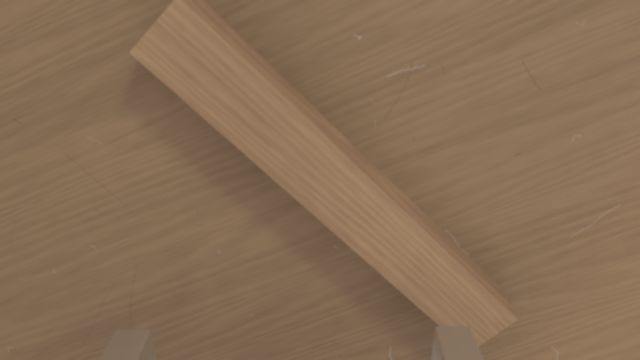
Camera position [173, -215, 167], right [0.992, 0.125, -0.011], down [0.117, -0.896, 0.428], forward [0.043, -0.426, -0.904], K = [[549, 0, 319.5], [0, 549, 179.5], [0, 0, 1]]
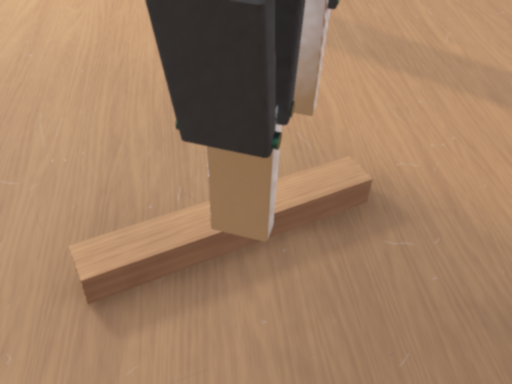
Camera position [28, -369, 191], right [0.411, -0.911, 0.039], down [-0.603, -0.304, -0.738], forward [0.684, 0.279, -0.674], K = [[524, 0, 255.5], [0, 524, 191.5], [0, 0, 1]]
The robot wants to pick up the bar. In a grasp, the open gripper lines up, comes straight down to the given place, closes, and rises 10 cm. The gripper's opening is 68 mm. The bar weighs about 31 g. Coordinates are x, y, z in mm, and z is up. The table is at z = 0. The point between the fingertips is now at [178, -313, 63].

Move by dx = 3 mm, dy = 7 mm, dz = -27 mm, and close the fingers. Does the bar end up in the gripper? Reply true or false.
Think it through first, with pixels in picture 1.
Open fingertips: [193, 274] and [431, 271]
Their height above the table: 36 mm
Way in: clear.
Between the pads: nothing. They close 20 mm short of it.
Answer: false
